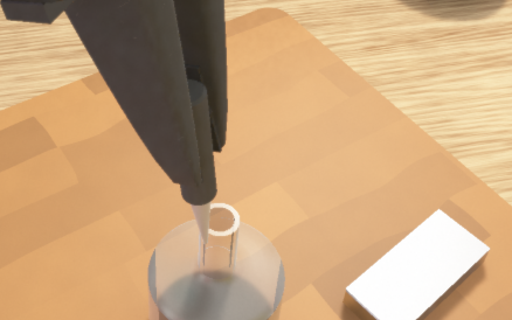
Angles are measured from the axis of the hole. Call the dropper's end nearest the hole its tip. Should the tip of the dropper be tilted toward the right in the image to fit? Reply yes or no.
no
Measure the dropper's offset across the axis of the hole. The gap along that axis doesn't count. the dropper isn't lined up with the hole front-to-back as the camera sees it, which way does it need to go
back, away from the camera
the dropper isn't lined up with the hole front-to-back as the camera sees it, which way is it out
forward, toward the camera
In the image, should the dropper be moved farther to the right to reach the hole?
Yes
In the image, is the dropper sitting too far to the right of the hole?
No
